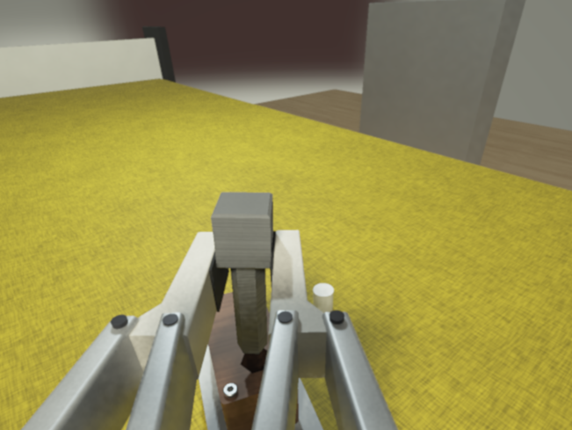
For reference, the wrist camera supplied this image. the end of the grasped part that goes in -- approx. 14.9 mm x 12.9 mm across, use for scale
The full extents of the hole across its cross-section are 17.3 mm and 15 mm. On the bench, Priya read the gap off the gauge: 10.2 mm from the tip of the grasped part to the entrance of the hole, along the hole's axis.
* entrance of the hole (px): (256, 359)
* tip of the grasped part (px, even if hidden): (252, 344)
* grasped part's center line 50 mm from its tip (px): (247, 260)
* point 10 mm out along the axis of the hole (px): (255, 345)
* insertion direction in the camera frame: [0.02, 0.83, 0.56]
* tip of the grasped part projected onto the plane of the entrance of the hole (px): (254, 357)
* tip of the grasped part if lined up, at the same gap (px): (255, 345)

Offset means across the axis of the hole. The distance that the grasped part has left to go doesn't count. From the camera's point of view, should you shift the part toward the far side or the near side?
The near side

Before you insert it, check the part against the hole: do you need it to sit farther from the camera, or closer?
Closer

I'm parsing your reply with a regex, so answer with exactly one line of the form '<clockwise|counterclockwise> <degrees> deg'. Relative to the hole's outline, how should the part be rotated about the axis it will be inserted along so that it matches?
counterclockwise 19.9 deg

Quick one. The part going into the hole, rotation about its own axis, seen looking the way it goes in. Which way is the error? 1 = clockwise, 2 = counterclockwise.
1

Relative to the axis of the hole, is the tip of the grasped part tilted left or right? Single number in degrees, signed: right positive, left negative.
-2.7

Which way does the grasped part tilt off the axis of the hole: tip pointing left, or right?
left
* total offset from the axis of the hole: 1.8 mm
